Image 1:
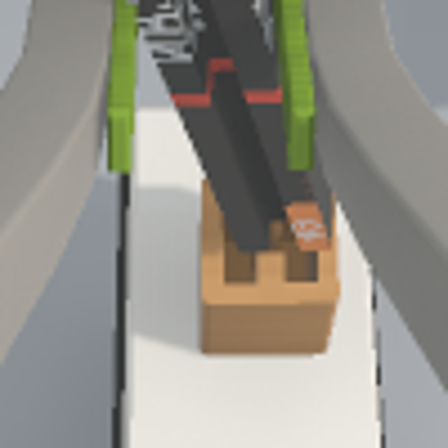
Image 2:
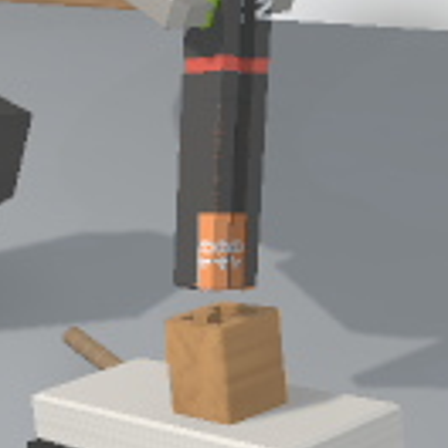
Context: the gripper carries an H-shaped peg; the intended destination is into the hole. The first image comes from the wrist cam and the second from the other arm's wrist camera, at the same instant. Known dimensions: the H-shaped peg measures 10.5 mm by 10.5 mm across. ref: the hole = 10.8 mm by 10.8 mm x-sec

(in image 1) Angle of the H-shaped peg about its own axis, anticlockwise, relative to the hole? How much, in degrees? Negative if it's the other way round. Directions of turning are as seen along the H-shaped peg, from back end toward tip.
-4

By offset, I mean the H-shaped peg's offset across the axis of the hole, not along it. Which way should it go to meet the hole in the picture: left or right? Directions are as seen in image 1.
Left

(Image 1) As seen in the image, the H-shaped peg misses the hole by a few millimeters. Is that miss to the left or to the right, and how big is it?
To the right, 1.6 mm

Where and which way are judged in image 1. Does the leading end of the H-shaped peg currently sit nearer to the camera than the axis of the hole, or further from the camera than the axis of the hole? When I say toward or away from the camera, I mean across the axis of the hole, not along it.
further

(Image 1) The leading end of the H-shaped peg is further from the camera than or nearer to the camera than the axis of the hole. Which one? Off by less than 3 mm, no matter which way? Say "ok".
ok
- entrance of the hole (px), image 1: (269, 237)
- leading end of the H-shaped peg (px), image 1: (287, 208)
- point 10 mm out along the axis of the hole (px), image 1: (274, 202)
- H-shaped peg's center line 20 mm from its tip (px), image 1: (260, 133)
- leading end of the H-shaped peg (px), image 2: (214, 288)
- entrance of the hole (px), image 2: (219, 314)
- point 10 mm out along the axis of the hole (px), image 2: (214, 261)
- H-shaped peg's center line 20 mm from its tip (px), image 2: (219, 177)
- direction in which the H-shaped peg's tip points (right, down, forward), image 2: [-0.02, 0.98, 0.18]
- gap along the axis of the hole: 5.4 mm
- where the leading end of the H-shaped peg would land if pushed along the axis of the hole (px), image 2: (217, 317)
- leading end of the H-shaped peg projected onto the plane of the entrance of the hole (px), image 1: (285, 227)
